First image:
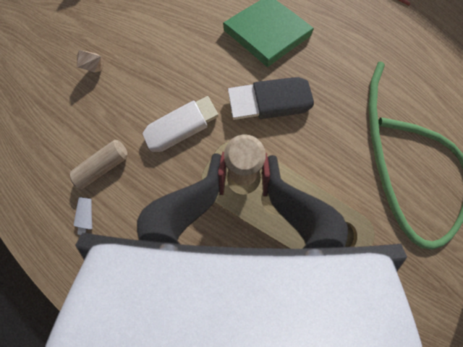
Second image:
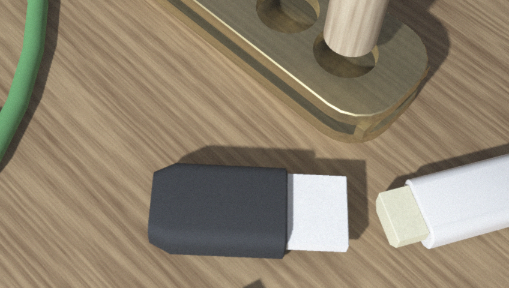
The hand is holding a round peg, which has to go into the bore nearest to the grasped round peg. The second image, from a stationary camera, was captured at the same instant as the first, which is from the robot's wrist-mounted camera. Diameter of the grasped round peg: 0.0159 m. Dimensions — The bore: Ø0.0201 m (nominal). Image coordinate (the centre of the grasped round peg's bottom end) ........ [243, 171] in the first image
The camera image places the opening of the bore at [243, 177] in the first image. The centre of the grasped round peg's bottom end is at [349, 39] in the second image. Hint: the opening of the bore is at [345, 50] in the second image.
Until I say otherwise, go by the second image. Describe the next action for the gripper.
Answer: Move the round peg 2 mm further from the camera. Then push it straight in.
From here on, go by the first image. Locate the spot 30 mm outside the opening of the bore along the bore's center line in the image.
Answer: [244, 168]
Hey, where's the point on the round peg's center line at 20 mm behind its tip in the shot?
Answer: [244, 165]
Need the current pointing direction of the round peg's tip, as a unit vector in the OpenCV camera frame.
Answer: [0.04, 0.14, 0.99]
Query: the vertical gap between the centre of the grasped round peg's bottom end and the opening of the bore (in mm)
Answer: 8
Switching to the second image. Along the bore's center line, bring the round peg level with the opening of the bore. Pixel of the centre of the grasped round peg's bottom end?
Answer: [345, 55]
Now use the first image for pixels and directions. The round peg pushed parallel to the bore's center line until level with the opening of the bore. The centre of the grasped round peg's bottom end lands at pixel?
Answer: [243, 173]
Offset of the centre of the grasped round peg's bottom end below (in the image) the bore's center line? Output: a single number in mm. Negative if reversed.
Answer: -2
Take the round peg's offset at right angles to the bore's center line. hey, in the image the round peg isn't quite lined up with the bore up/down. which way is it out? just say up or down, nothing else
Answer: up
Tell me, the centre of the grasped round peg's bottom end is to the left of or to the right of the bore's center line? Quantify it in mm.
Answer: 0 mm
